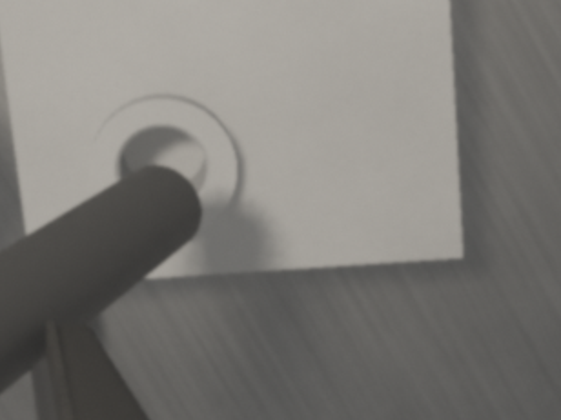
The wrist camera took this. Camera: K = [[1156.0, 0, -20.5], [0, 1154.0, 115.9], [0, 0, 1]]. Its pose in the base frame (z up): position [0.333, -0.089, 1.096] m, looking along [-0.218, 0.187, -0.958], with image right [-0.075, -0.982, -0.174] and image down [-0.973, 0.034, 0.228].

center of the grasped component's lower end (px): [159, 208]
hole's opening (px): [162, 170]
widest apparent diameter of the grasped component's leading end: 90 px
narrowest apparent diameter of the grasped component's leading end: 79 px
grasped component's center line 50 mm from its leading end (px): [32, 296]
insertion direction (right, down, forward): [0.17, -0.23, 0.96]
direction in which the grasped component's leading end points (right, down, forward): [0.50, -0.19, 0.84]
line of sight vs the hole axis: 16 deg
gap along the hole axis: 33.6 mm
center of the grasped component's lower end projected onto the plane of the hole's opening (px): [163, 159]
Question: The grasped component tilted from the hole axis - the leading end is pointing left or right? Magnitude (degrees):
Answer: right, 20 deg
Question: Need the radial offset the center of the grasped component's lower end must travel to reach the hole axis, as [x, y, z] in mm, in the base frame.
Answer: [-2.3, 0.3, 0.0]
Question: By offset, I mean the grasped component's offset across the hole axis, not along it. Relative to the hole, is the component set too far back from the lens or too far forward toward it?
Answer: Too far forward toward the lens, 2.3 mm.
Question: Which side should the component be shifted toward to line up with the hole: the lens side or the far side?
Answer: the far side
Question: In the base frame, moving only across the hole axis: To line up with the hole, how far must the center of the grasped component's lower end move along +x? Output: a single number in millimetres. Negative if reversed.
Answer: -2.3
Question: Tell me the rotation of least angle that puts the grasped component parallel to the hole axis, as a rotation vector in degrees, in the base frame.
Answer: [20, -2, 0]
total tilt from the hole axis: 20 deg
